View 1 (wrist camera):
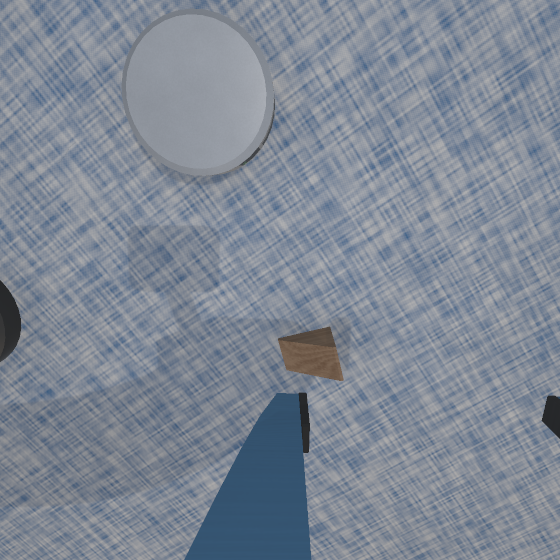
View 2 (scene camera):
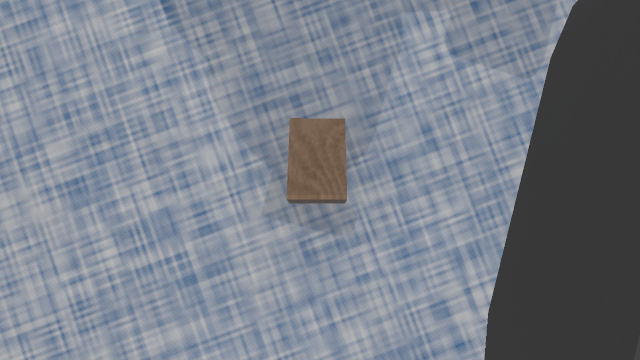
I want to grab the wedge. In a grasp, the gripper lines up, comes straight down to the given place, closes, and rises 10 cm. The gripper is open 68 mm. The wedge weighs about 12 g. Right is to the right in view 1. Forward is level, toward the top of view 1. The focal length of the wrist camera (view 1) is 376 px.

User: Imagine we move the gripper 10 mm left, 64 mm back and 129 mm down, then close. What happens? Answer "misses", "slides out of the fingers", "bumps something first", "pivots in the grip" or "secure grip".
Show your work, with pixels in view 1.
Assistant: Open fingertips: (277, 371) and (380, 372)
Their height above the table: 38 mm
Way in: clear.
Between the pads: nothing. They close 5 mm short of it.
Answer: misses

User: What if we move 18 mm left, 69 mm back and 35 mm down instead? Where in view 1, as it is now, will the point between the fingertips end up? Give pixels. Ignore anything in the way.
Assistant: (335, 495)

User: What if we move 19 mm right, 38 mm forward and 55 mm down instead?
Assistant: (434, 240)

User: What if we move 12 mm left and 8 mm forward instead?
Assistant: (384, 381)

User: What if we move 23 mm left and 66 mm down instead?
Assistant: (322, 318)
